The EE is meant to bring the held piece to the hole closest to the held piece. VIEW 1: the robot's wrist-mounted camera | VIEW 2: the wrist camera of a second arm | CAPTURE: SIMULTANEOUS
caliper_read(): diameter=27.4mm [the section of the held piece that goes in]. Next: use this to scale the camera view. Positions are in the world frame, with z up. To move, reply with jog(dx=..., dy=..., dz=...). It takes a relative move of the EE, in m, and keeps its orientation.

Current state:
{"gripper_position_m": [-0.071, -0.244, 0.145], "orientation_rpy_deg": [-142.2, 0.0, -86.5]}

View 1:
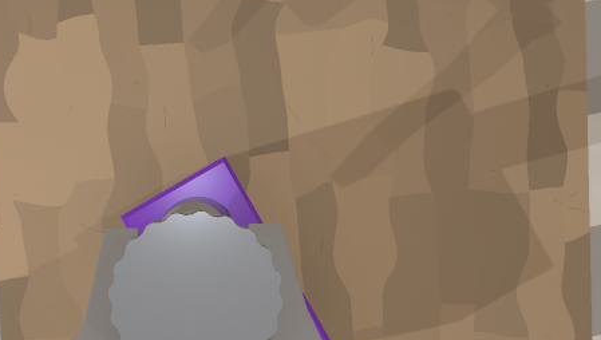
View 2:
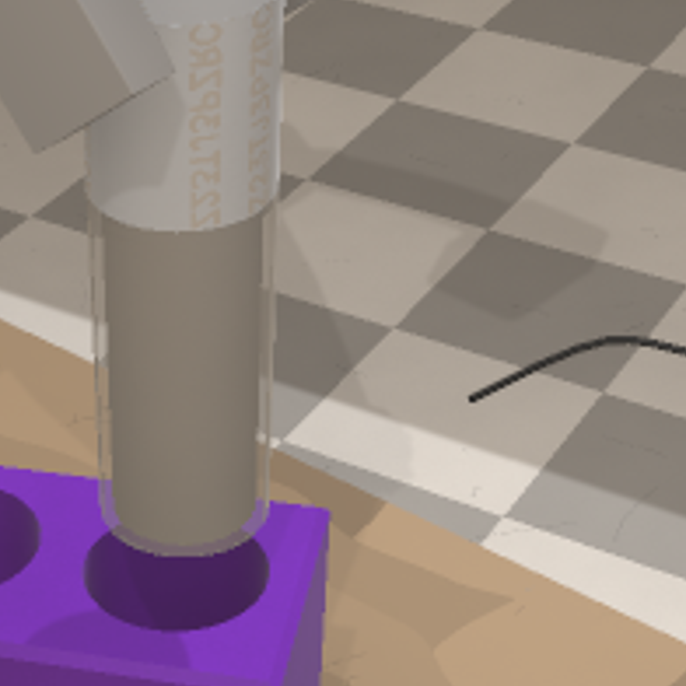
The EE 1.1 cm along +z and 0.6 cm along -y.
jog(dx=0.000, dy=-0.006, dz=0.011)
